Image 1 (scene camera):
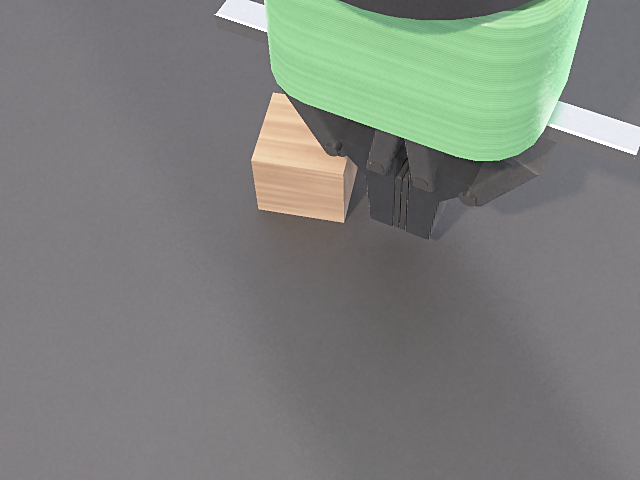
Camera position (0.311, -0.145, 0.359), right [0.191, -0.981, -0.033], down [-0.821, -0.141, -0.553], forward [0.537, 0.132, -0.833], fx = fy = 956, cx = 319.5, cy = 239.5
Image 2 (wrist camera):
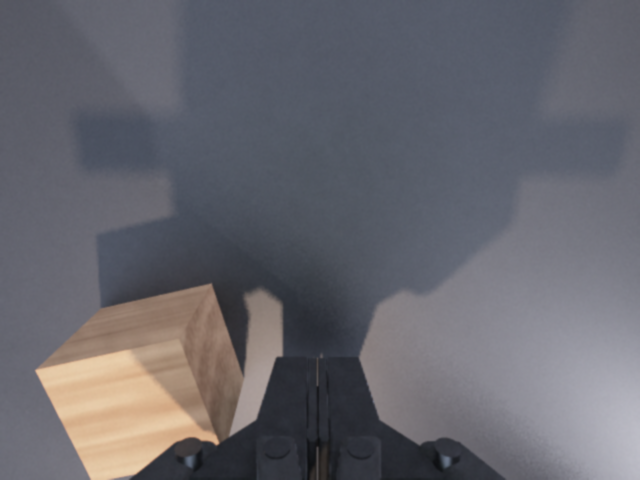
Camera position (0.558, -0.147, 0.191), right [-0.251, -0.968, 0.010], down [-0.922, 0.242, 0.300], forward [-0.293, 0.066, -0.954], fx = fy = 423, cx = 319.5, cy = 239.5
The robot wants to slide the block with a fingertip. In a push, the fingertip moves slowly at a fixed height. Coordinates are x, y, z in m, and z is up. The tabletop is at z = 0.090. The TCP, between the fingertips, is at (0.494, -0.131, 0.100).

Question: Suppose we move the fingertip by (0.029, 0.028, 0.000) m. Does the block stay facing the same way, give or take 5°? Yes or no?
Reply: No
